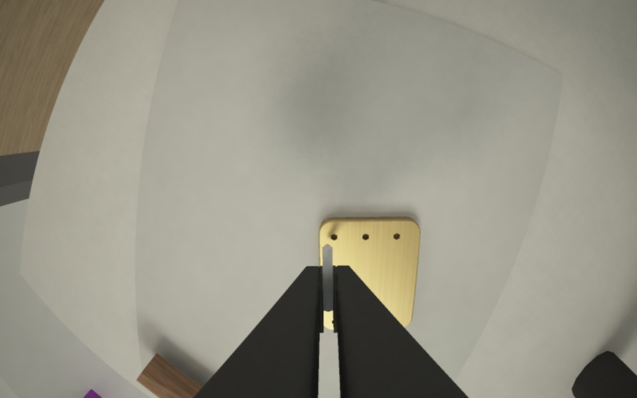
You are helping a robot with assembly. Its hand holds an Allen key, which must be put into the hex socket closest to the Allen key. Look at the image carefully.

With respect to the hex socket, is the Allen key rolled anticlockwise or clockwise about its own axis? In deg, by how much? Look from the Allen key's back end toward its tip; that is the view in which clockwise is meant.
Unclear from this view: somewhere between 28° clockwise and 7° anticlockwise. A closer look or another angle would help.
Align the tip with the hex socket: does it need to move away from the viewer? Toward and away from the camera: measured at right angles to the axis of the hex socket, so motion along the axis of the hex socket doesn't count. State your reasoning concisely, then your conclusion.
Tip at [327, 246], hex socket at [334, 237]
Gap along the axis ≈ 8.7 mm
Pushed straight in, it lands at [328, 241]
Its miss has a component of 5.3 px away from the viewer
Scale that way ≈ 1.62 px/mm
Offset = 5.3 / 1.62 = 3.3 mm
Final answer: No
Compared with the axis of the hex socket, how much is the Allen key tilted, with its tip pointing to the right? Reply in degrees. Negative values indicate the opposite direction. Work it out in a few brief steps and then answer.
Tip at [327, 246]
50 mm back along its center line: [327, 287]
If it were straight, that would be at [321, 288]
The difference has a component of 6.5 px to the right
At about 2.46 px/mm, that's 6.5 / 2.46 = 2.6 mm
Its back end leans asin(2.6 / 50) = 3° that way, so its tip points to the left
Final answer: -3
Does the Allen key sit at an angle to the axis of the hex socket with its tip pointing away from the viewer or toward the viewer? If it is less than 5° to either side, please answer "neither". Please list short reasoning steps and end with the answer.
Tip at [327, 246]
50 mm back along its center line: [327, 287]
If it were straight, that would be at [321, 288]
The difference has a component of 1.8 px toward the viewer
At about 2.15 px/mm, that's 1.8 / 2.15 = 0.8 mm
Its back end leans asin(0.8 / 50) = 1° that way, so its tip points away from the viewer
Final answer: neither
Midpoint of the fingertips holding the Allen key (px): [327, 284]
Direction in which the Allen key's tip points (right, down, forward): [0.02, -0.18, 0.98]
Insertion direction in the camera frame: [0.08, -0.19, 0.98]
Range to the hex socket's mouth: 17.9 cm
